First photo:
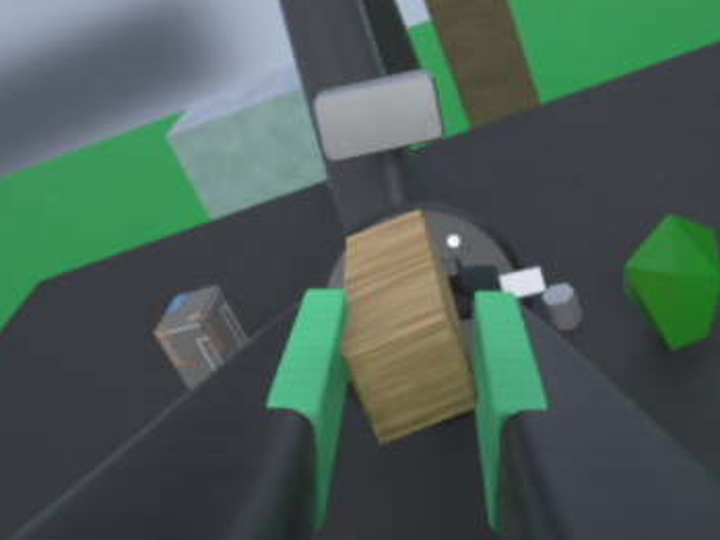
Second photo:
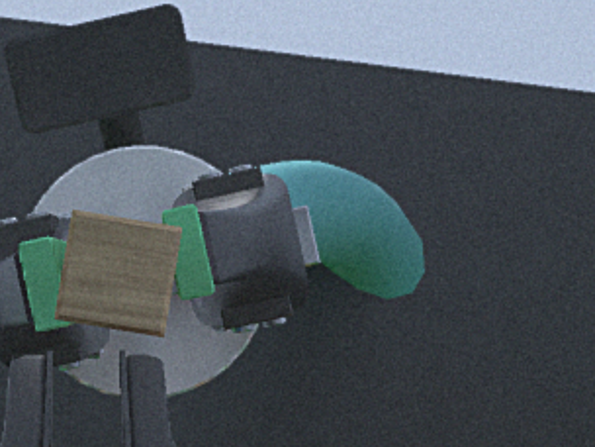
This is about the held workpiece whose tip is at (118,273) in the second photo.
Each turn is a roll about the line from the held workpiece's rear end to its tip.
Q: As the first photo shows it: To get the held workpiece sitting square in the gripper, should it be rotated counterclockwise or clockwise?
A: clockwise

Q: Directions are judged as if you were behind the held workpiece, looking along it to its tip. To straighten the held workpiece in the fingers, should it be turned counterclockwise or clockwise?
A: clockwise

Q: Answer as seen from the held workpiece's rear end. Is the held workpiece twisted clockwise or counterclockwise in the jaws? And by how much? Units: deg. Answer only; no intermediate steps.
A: counterclockwise, 22 deg

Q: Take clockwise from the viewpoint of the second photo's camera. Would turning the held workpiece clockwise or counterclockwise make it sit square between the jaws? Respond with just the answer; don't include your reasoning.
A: counterclockwise
